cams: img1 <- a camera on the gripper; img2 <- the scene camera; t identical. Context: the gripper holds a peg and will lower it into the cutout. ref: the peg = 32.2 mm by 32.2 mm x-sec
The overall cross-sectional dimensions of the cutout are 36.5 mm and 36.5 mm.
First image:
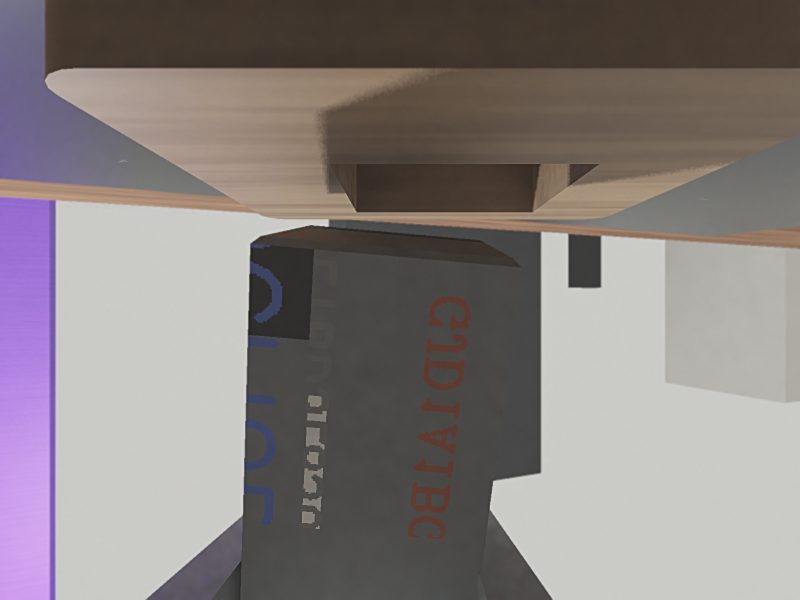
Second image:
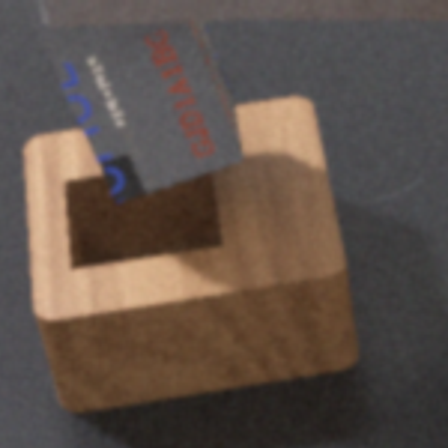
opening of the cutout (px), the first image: (452, 193)
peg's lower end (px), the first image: (392, 238)
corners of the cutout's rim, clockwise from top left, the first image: (329, 163), (600, 163), (532, 212), (356, 212)
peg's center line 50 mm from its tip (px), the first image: (367, 535)
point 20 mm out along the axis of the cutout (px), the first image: (452, 310)
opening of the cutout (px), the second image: (142, 212)
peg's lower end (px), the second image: (177, 150)
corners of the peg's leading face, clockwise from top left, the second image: (116, 139), (232, 100), (241, 162), (121, 202)
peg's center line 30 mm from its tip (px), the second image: (130, 42)
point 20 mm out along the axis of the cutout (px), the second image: (126, 143)
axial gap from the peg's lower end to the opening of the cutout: 9.1 mm
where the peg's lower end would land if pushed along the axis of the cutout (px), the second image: (183, 182)
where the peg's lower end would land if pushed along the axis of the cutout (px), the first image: (392, 177)
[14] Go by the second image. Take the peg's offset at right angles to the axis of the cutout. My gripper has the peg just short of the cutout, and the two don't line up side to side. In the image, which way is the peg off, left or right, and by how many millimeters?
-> Right, 11.5 mm
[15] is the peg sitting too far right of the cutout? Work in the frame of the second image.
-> yes
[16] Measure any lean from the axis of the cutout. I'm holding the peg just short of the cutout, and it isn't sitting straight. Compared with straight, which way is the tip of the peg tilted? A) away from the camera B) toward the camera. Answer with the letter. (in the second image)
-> B
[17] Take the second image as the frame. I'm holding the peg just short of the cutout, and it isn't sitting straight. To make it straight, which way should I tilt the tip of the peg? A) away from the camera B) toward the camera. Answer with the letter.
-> A
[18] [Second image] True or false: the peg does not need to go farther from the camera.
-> True
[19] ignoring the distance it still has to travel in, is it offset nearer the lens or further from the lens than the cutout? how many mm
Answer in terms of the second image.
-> further from the lens, 9.4 mm
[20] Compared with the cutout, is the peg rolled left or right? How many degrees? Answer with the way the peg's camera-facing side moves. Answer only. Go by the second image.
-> 0.0°
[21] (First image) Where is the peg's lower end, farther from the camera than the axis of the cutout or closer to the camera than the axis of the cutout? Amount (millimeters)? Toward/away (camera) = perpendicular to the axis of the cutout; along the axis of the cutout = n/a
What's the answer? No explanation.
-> closer, 11.4 mm
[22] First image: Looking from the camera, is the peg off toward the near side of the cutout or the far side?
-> Near side
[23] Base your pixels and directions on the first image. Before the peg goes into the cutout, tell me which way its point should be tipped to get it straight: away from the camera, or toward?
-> Away
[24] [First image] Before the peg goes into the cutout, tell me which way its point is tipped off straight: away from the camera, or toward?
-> Toward
